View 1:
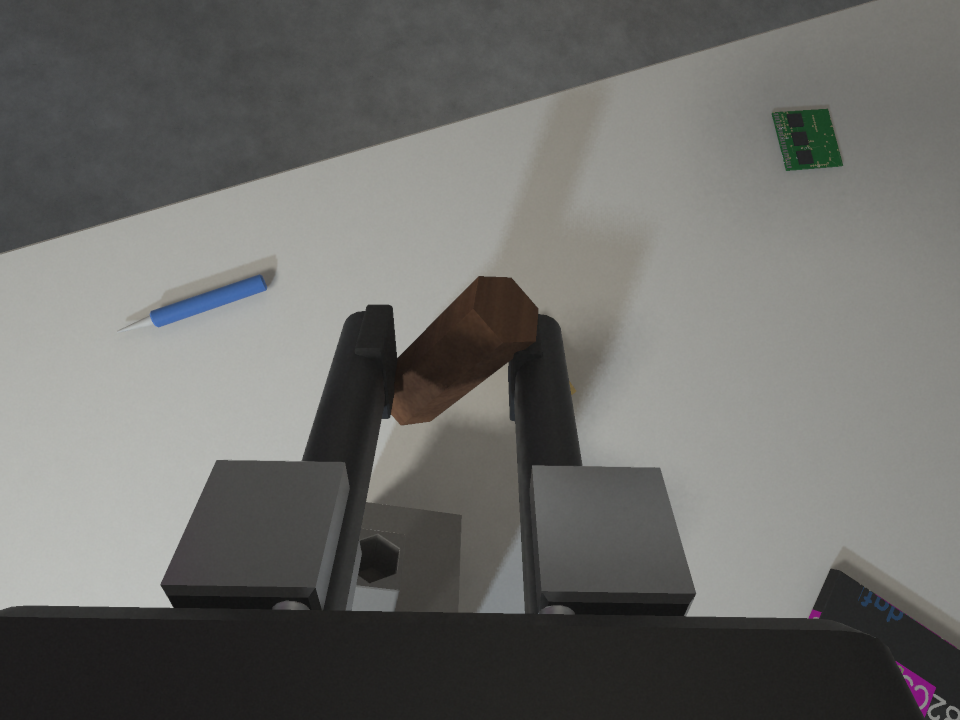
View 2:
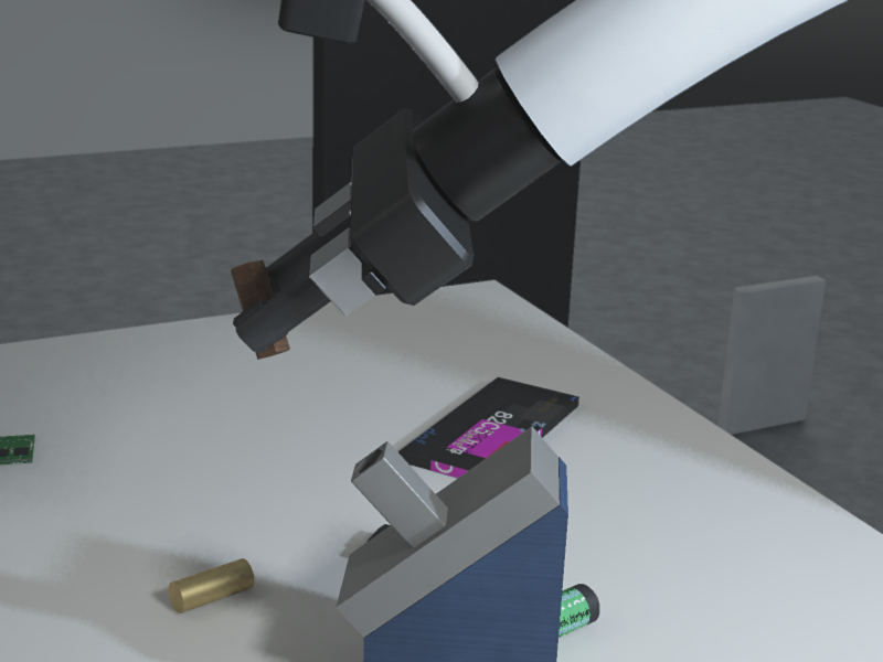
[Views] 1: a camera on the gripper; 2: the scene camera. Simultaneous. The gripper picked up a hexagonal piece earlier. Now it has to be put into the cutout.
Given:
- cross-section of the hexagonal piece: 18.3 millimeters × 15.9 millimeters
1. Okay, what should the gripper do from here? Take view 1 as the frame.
Swing the hexagonal piece's rear end 22° left and 19° to the far side, pivoting on its tip. Shift the hexagonal piece 1.9 mm left. Then push it straight in.
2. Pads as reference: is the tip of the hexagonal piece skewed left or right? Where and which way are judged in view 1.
Left
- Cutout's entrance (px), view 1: (373, 557)
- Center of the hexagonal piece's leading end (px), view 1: (407, 395)
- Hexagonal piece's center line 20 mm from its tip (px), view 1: (445, 363)
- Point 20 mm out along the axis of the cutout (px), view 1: (380, 520)
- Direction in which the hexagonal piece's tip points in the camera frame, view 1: [-0.54, 0.44, 0.72]
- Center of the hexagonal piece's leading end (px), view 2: (273, 354)
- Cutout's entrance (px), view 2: (369, 460)
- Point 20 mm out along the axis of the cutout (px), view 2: (343, 432)
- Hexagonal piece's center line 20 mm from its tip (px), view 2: (262, 316)
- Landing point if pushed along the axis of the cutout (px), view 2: (369, 459)
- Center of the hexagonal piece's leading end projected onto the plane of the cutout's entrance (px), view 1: (379, 557)
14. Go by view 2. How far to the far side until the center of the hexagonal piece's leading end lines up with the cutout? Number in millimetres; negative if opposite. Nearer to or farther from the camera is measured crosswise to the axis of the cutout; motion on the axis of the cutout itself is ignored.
-1.8
